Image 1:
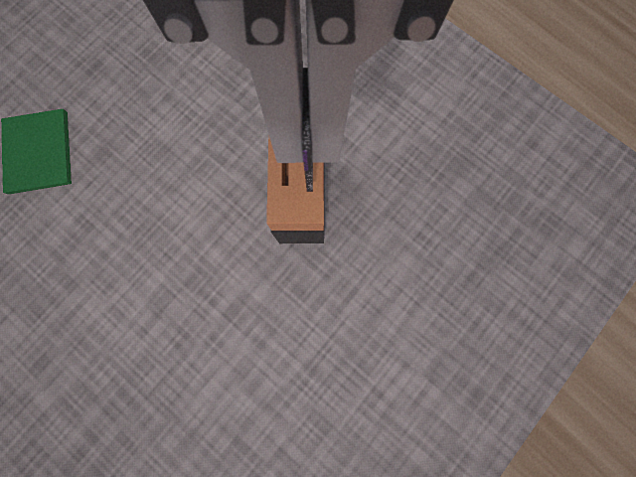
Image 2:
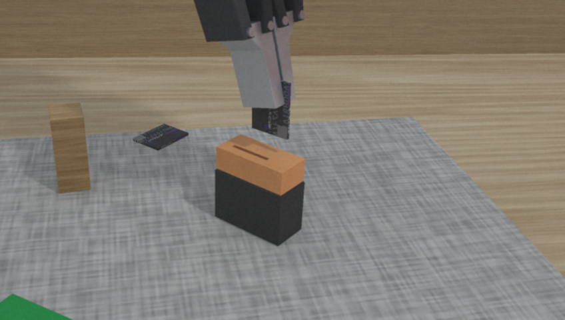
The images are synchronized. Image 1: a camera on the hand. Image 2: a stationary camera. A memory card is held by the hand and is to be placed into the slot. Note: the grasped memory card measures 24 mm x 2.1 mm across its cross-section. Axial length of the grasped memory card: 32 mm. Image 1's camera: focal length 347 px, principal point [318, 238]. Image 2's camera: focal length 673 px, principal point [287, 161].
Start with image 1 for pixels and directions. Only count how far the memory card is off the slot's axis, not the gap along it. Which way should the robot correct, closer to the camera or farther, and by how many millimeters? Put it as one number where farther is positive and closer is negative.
+7 mm
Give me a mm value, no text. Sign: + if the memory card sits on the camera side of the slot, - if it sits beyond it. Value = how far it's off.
7
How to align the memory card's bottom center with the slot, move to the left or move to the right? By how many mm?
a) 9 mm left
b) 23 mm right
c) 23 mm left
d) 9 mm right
a
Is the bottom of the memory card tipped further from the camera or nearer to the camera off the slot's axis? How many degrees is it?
nearer, 1°
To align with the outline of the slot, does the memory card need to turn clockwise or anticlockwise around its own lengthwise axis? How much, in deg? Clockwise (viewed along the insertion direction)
0°
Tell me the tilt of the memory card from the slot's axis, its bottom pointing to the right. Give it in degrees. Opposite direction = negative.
0
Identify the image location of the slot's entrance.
[285, 155]
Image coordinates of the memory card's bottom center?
[309, 159]
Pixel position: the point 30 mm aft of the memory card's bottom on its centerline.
[306, 112]
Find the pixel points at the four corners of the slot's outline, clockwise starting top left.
[282, 125], [289, 125], [288, 185], [281, 185]
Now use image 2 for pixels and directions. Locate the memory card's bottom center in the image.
[270, 133]
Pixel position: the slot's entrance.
[250, 152]
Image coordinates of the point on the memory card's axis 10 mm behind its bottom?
[270, 116]
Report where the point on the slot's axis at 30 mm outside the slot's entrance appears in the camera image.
[251, 101]
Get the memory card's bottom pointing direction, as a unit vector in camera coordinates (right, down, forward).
[-0.03, 0.89, 0.46]
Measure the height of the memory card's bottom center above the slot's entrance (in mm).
10 mm
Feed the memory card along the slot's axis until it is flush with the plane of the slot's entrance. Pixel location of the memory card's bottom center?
[269, 149]
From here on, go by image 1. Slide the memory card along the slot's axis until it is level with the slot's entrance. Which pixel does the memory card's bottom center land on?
[310, 169]
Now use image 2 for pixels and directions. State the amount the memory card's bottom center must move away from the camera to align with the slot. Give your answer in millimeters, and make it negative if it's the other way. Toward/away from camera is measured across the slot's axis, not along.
-4
